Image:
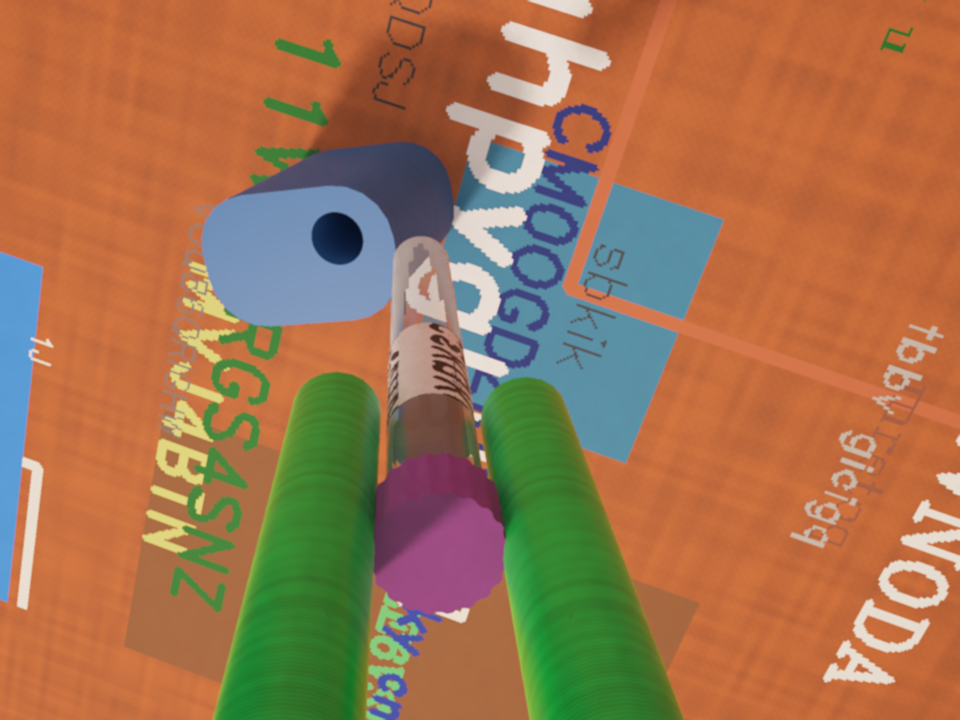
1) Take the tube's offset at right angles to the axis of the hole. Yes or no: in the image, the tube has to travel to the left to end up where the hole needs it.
Yes

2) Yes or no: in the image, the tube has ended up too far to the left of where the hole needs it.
No

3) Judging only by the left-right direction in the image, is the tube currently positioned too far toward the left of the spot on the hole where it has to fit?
No

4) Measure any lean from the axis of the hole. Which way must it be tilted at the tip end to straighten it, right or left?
right
